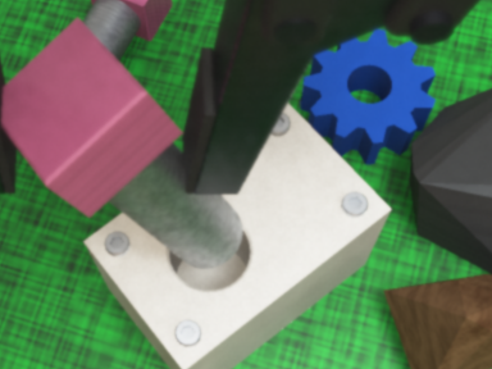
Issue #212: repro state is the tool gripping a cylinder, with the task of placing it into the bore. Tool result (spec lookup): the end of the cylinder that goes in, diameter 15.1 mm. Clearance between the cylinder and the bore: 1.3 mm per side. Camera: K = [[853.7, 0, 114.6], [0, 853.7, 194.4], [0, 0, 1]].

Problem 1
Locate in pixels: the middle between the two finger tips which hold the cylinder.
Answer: [99, 165]
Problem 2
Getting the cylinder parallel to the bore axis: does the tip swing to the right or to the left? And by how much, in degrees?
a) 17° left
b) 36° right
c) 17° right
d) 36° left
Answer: a
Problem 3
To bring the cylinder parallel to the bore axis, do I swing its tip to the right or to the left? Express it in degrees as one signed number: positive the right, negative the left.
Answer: -17
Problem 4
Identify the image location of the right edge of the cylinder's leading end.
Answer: [242, 226]
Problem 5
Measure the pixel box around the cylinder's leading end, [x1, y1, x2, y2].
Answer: [174, 200, 242, 268]
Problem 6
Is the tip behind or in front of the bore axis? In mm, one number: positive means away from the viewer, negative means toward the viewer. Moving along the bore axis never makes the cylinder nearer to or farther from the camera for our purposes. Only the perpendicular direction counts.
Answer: 0.5
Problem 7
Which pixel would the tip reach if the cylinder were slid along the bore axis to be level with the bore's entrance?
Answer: [209, 248]
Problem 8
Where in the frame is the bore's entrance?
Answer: [209, 250]
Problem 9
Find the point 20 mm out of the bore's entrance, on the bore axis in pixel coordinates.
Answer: [206, 219]
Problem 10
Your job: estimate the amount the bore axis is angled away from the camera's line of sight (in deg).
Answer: 18
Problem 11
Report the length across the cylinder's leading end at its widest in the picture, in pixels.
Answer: 72
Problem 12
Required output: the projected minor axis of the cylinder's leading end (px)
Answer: 64
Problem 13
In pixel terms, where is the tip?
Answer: [207, 233]
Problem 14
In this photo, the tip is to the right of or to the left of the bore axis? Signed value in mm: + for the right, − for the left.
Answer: 0.1
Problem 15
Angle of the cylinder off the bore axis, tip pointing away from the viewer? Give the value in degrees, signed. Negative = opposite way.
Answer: -2
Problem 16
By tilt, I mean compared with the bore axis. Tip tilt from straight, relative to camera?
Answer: 2° toward the camera.
